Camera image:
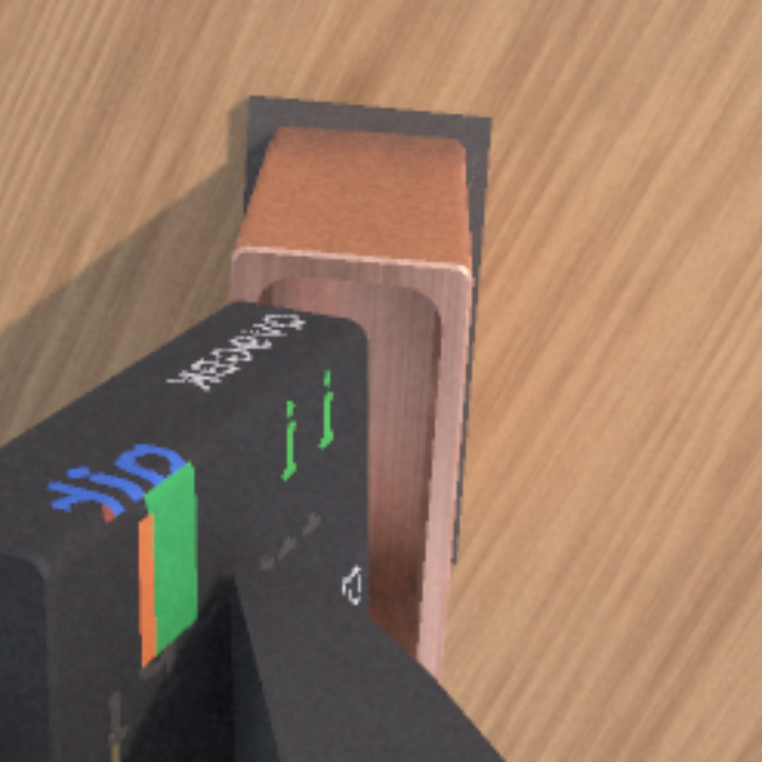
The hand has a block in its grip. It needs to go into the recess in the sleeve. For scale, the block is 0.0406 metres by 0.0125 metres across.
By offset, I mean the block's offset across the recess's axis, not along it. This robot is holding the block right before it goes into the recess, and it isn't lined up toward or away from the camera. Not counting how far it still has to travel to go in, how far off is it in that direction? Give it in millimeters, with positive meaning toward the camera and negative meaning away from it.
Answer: +8.8 mm

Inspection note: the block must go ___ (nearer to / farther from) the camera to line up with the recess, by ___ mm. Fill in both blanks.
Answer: Farther from, 8.8 mm

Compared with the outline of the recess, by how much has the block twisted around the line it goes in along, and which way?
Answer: Anticlockwise, 4°.

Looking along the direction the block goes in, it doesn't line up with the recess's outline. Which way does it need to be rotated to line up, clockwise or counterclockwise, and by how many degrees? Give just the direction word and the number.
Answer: clockwise 4

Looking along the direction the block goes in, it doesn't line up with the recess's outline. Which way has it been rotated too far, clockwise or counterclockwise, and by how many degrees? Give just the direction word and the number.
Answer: counterclockwise 4

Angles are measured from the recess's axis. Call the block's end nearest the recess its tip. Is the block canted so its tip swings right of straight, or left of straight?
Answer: Right

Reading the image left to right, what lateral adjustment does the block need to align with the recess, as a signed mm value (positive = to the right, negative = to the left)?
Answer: +2.7 mm

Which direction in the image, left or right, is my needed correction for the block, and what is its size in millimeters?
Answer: Right, 2.7 mm

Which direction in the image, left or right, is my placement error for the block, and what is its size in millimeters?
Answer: Left, 2.7 mm
